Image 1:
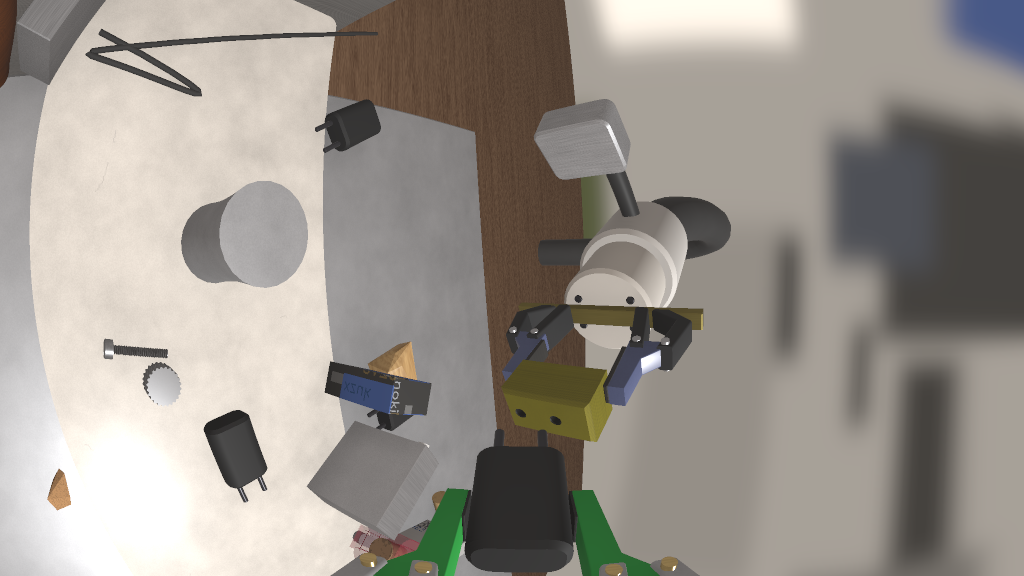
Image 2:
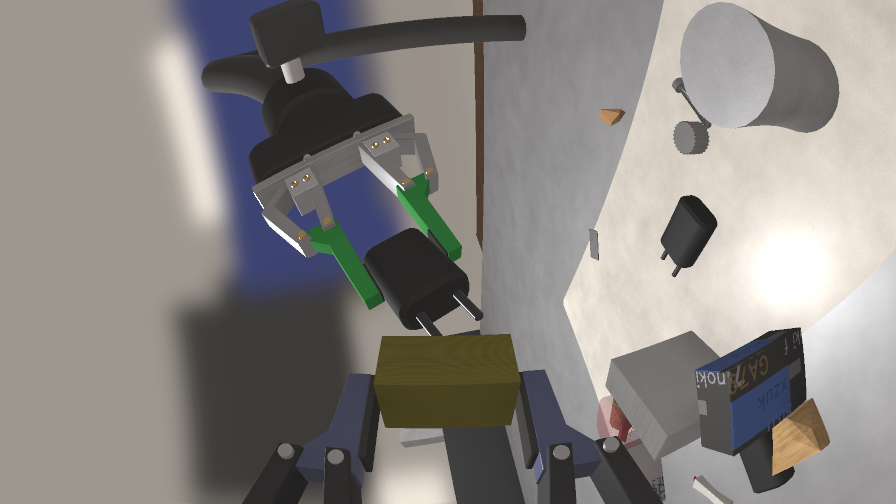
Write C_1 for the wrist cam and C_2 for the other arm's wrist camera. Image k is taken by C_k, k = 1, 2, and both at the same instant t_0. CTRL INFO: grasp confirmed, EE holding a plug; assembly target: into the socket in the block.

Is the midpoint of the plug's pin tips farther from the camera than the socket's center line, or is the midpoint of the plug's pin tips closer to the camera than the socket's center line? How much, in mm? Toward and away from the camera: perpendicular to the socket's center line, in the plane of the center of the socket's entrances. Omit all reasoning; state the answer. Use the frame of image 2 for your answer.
closer, 3 mm
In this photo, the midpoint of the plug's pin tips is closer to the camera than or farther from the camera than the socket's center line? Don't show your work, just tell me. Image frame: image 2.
closer
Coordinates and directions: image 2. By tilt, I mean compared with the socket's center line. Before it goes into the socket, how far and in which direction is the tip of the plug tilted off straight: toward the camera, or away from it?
6° away from the camera
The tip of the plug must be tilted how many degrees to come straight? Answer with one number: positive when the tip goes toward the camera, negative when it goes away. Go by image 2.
+6°
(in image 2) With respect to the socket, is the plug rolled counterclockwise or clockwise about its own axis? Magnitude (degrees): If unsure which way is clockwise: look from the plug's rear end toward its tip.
clockwise, 14°
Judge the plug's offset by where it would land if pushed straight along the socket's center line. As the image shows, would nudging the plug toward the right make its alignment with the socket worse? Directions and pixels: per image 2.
Yes
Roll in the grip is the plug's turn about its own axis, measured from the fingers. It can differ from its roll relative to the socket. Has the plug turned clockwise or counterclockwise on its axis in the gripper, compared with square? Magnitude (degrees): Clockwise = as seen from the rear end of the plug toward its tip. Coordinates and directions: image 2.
0°
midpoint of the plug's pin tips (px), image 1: (521, 432)
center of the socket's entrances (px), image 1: (537, 416)
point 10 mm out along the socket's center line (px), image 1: (527, 431)
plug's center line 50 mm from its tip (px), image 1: (519, 524)
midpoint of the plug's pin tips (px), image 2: (461, 329)
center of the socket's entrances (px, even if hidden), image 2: (459, 357)
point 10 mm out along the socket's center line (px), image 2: (458, 339)
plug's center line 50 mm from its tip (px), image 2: (406, 267)
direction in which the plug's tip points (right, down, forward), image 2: [0.52, 0.48, -0.71]
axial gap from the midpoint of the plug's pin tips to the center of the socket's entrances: 13 mm
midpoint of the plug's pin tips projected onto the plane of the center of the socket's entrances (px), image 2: (462, 353)
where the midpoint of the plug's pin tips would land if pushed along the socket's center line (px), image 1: (534, 412)
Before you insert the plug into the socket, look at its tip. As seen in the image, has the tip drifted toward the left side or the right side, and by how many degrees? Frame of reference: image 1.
The left side, 22 degrees
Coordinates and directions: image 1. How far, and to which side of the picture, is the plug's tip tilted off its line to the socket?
22° to the left
